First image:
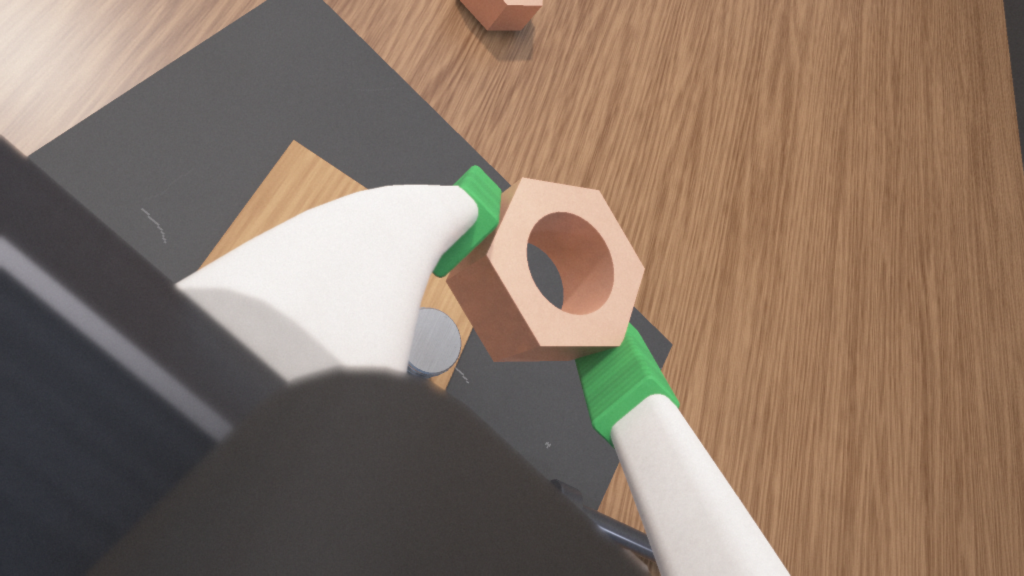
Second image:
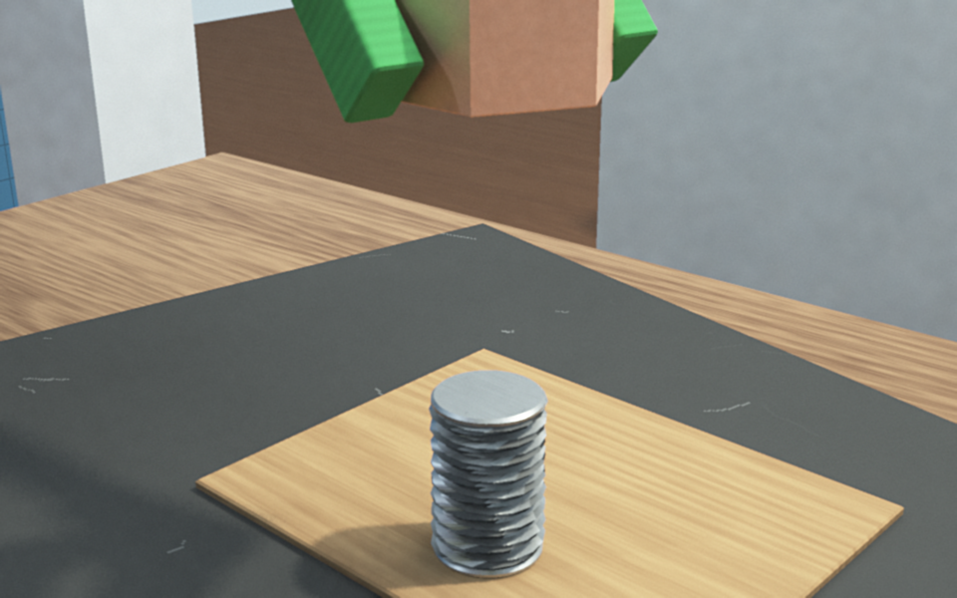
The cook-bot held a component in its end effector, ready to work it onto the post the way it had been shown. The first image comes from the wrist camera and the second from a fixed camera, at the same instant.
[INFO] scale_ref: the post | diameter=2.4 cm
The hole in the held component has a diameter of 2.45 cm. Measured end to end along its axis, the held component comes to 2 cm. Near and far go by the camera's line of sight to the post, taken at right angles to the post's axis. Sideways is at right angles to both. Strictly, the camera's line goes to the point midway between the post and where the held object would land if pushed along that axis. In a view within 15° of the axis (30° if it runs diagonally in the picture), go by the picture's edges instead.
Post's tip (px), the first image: [431, 340]
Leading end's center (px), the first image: [524, 286]
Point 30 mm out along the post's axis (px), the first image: [472, 319]
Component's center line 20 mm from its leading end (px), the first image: [571, 262]
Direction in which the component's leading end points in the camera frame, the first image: [-0.51, 0.26, 0.82]
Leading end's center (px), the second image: [498, 88]
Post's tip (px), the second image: [488, 393]
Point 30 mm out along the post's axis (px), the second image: [488, 251]
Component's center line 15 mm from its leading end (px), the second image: [497, 4]
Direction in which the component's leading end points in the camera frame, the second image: [0.01, 0.92, 0.38]
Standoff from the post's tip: 61.0 mm
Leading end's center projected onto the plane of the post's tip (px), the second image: [496, 391]
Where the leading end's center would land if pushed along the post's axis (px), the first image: [427, 335]

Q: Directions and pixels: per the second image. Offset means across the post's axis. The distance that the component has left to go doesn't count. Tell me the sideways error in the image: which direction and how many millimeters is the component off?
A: Right, 1.7 mm

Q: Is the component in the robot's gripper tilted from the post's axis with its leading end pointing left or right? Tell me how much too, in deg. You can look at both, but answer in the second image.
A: 0 degrees

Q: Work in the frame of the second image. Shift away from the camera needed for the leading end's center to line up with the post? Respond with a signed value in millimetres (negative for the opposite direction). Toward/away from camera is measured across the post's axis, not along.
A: -1.0

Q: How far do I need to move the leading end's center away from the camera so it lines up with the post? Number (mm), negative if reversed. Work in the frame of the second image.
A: -1.0

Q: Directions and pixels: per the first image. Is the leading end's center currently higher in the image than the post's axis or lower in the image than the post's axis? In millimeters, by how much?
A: Higher, 1.9 mm

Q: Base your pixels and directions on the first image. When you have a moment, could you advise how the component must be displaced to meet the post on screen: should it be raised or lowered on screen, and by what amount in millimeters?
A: Lowered, 1.9 mm
